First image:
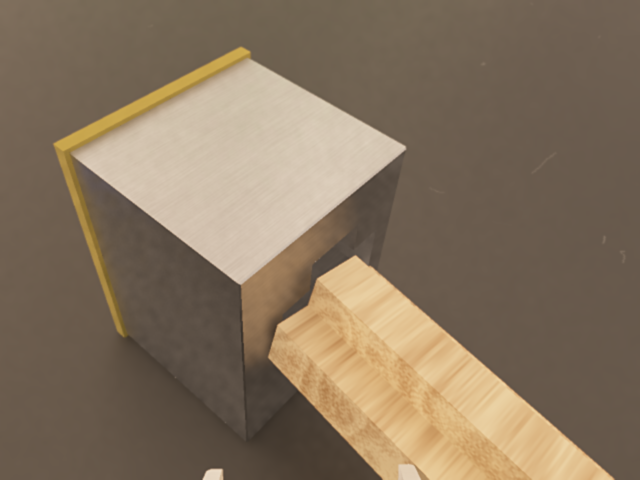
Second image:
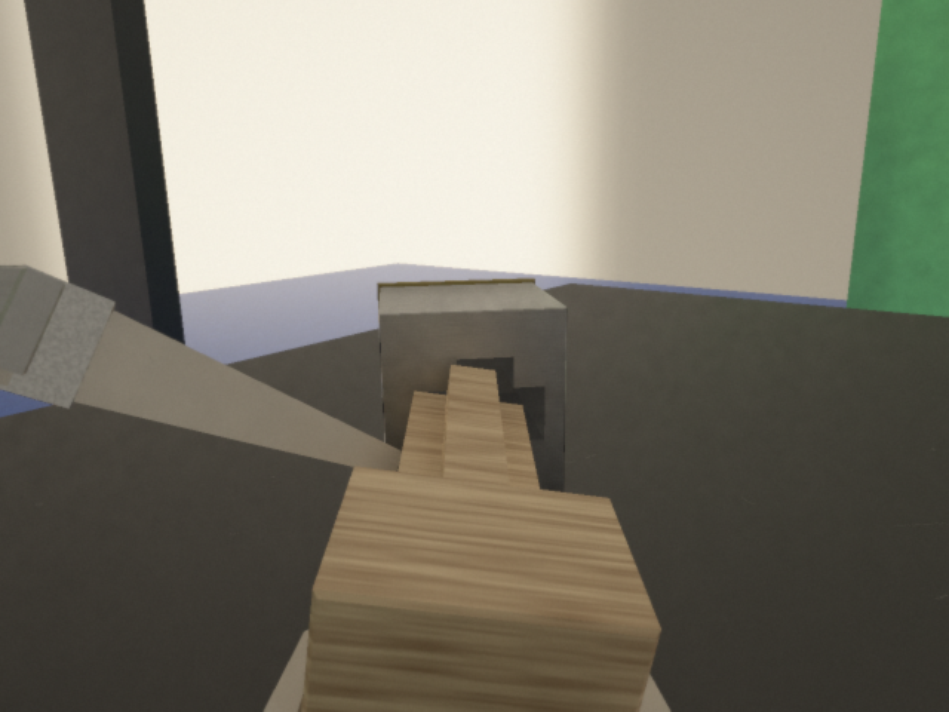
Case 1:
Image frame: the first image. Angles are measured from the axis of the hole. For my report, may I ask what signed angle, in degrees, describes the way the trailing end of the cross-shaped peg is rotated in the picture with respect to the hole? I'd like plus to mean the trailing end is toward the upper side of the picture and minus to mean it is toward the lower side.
-6.9°
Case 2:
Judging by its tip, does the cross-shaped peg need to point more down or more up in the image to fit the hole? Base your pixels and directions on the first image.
down
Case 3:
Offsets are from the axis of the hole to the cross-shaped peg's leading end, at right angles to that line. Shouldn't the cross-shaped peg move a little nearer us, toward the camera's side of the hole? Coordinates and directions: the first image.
No
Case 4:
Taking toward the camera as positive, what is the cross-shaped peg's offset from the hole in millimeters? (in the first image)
5 mm
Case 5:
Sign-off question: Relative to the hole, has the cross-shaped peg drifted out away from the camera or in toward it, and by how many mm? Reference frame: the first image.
In toward the camera, 5 mm
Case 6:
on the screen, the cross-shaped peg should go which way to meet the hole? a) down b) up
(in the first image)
b
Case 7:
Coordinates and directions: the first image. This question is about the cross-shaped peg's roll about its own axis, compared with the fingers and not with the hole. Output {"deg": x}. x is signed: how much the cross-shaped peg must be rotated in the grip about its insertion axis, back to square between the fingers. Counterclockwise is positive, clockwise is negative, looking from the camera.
{"deg": 8.9}
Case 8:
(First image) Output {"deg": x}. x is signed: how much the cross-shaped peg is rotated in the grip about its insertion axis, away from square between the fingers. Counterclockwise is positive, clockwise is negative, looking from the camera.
{"deg": -8.9}
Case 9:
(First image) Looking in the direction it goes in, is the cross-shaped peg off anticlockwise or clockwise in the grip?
clockwise
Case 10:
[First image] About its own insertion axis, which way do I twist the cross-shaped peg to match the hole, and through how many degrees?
Counterclockwise, through 8.9 degrees.
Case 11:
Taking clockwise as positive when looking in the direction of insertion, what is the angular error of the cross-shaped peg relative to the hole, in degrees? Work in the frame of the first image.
8.9°
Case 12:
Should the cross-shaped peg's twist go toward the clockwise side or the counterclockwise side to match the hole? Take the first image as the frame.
counterclockwise
